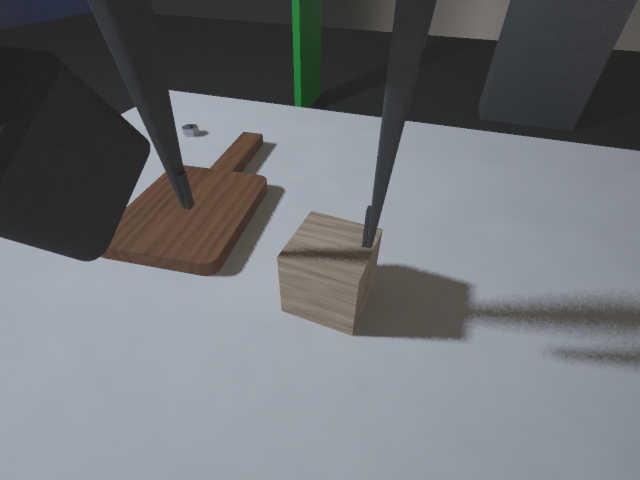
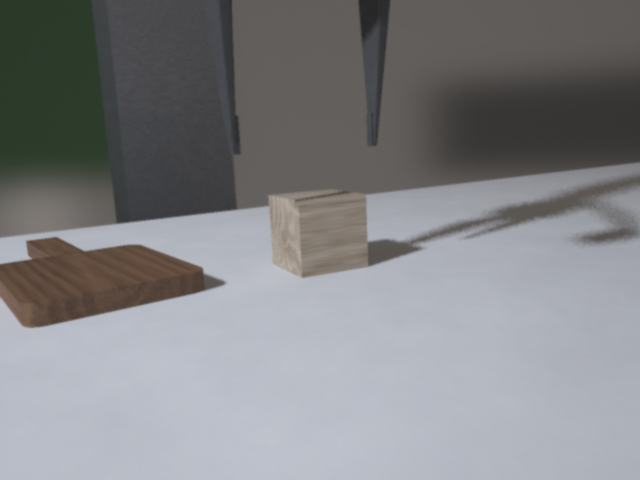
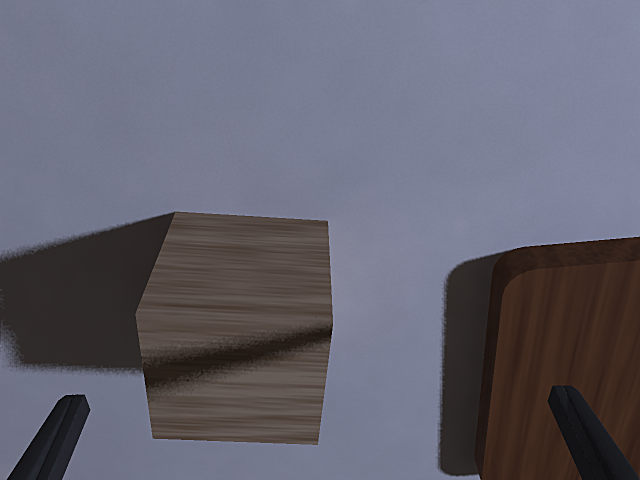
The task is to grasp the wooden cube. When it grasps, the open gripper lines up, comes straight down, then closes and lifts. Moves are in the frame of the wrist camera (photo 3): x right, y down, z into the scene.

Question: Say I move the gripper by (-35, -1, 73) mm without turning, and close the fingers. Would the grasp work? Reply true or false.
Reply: true

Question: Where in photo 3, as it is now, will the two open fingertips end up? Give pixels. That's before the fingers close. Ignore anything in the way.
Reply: (74, 336) and (360, 330)

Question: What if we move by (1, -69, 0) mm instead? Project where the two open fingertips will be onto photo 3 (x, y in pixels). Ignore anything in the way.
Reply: (94, 79) and (554, 72)

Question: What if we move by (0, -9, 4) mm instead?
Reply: (96, 357) and (541, 349)

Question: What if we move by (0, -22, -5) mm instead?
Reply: (78, 300) and (558, 291)

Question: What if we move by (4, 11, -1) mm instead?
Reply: (108, 453) and (571, 444)

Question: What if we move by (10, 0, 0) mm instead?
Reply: (133, 401) and (593, 392)

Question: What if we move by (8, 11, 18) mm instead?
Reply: (150, 425) and (551, 417)
